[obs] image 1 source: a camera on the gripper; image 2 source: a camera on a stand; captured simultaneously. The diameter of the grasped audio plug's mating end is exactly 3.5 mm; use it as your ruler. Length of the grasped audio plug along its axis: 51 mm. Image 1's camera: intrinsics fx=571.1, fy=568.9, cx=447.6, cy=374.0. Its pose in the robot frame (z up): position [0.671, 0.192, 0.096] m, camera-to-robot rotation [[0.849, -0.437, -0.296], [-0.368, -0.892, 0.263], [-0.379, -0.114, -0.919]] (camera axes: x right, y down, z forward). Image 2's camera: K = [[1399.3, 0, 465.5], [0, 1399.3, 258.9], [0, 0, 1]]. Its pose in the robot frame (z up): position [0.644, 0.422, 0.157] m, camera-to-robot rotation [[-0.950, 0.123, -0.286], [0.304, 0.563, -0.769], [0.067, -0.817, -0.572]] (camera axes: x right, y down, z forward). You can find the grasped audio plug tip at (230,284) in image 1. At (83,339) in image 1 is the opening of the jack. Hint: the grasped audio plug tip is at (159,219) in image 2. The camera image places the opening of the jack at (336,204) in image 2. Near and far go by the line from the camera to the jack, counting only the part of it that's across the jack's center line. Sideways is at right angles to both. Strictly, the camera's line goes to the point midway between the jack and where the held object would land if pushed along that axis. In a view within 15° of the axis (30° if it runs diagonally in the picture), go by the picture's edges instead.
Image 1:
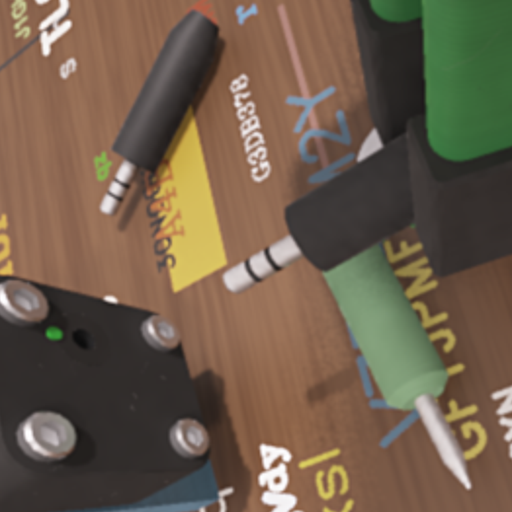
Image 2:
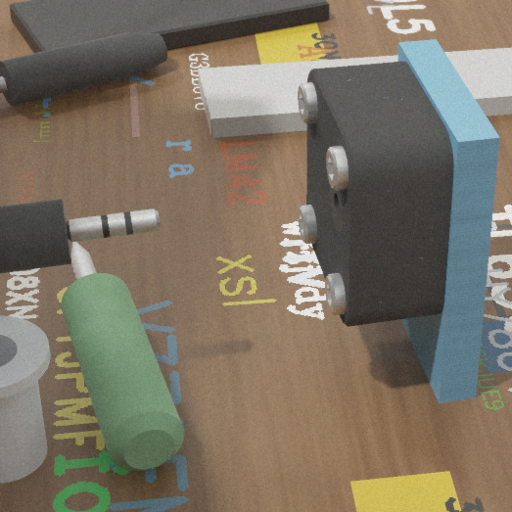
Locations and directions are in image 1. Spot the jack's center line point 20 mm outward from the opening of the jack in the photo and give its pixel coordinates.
(174,277)
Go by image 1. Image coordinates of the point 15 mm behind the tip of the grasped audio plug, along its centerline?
(314,235)
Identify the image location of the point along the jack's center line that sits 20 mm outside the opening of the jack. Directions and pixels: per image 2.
(210,218)
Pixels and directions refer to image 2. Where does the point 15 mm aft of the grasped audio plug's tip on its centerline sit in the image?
(60,232)
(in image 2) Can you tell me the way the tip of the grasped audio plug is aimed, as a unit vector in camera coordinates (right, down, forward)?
[0.96, -0.14, 0.24]
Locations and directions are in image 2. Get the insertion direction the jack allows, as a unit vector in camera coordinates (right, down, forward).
[0.95, -0.12, 0.29]
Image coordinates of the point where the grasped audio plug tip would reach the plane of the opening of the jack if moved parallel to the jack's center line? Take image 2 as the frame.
(329,199)
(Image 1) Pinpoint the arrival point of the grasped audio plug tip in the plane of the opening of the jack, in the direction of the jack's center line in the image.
(102,368)
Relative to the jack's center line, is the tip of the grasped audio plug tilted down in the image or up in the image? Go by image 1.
up
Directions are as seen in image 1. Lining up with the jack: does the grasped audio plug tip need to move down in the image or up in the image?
up
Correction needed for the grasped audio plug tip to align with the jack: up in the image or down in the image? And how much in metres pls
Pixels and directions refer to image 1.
0.0051 m up
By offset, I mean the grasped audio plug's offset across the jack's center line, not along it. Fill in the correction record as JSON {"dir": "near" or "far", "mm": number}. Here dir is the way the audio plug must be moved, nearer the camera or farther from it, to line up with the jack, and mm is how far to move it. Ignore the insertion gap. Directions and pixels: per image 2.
{"dir": "near", "mm": 5.2}
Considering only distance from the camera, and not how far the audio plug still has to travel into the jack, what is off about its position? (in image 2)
It is too far from the camera
